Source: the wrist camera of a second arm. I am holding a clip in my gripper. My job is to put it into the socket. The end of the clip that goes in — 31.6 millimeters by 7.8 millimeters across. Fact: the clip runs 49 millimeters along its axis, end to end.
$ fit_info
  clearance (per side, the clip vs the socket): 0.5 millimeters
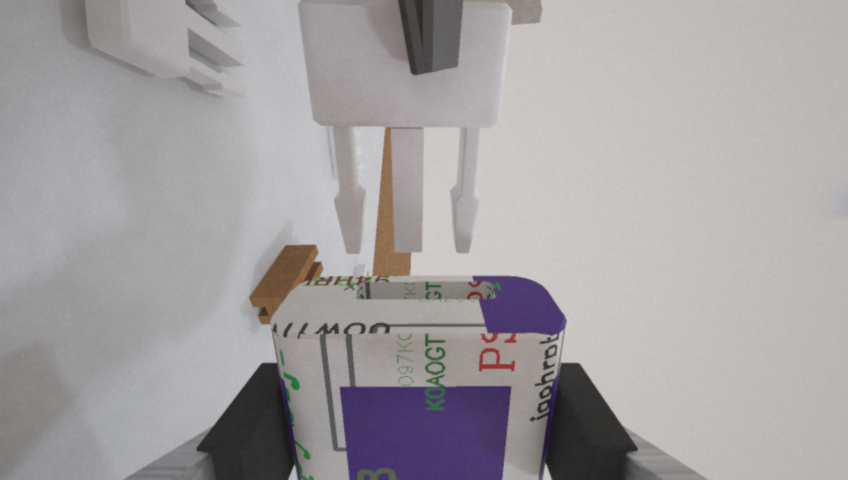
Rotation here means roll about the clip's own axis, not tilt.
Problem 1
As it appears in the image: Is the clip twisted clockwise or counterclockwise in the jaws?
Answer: clockwise
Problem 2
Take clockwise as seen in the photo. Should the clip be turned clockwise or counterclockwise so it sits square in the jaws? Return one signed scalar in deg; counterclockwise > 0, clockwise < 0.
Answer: 30
